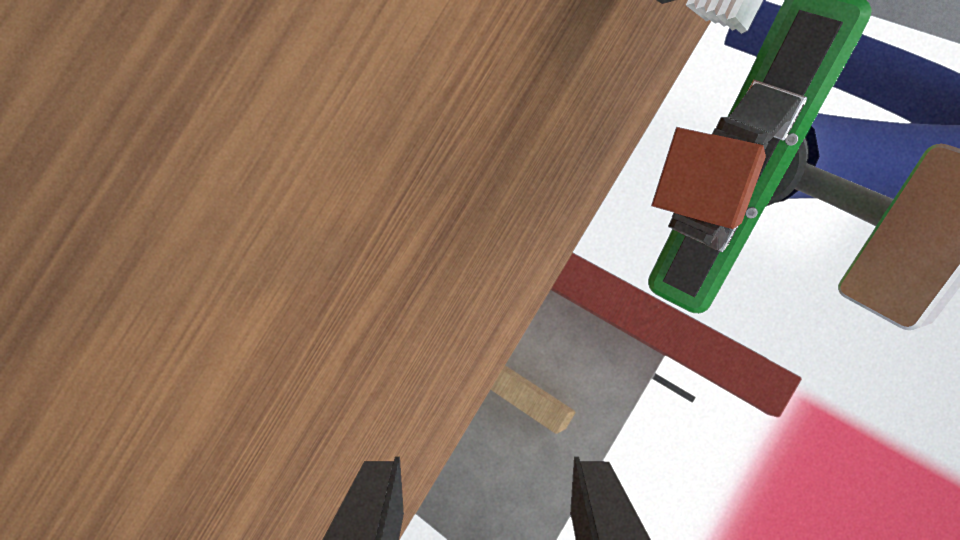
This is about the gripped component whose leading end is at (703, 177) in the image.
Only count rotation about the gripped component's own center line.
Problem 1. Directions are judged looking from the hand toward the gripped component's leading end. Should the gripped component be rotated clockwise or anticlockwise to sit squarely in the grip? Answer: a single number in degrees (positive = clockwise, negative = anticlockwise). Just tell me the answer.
-8.5
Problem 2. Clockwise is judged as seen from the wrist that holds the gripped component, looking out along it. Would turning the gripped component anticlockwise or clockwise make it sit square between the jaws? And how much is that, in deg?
8.5° anticlockwise
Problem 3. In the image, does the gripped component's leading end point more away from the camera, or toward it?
toward
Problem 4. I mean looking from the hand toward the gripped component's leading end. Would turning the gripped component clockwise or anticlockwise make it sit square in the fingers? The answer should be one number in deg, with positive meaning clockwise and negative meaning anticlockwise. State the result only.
-8.5
